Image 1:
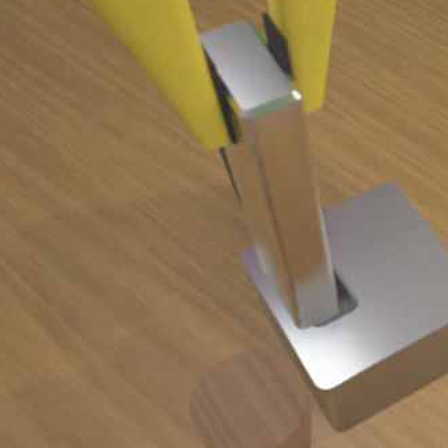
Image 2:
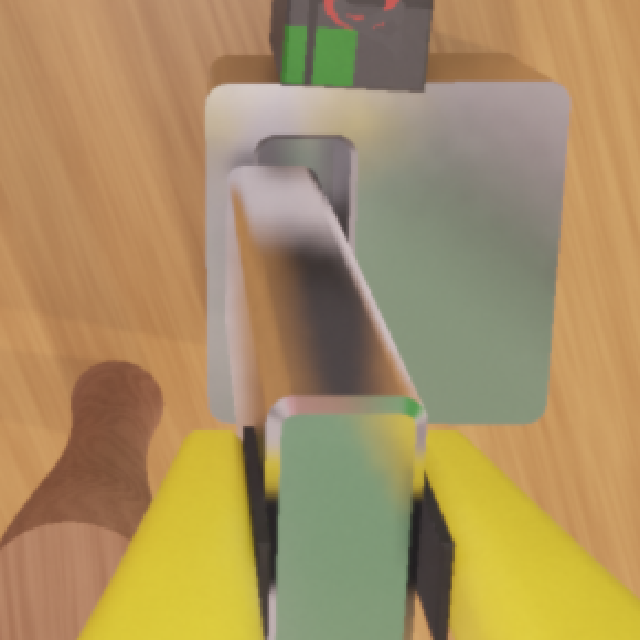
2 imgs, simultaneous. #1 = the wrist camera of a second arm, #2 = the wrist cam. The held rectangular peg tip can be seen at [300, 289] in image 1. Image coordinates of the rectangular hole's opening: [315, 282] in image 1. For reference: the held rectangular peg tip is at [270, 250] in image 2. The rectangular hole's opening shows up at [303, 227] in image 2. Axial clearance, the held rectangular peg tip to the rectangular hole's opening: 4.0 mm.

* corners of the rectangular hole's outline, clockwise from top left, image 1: [273, 260], [314, 240], [358, 305], [315, 327]
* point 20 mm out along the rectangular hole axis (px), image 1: [303, 244]
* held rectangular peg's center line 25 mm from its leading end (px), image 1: [288, 239]
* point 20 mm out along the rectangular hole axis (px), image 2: [312, 266]
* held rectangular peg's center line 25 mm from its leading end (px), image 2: [283, 305]
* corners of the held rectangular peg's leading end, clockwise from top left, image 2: [234, 171], [309, 171], [304, 326], [232, 326]
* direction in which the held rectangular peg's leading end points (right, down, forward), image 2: [0.00, -0.28, 0.96]
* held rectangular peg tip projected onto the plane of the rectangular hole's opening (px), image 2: [269, 243]
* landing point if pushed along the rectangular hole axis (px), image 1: [302, 296]

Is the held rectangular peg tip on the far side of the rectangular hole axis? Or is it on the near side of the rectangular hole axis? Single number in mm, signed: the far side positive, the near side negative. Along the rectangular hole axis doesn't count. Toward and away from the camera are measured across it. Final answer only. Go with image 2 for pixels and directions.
1.6

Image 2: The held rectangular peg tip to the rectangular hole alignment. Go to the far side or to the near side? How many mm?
1.6 mm to the near side

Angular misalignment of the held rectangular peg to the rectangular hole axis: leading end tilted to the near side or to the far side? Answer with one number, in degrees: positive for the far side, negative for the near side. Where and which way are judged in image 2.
-1

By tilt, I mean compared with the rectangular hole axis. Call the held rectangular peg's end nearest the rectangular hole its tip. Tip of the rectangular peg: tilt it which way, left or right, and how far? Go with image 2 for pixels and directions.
2° to the right

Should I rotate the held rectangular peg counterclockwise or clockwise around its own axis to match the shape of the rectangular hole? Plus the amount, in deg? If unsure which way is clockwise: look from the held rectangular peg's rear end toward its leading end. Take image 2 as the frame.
1° counterclockwise

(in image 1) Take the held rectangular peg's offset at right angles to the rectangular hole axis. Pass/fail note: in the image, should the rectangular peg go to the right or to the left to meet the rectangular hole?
To the right

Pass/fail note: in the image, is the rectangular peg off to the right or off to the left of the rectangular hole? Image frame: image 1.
Off to the left
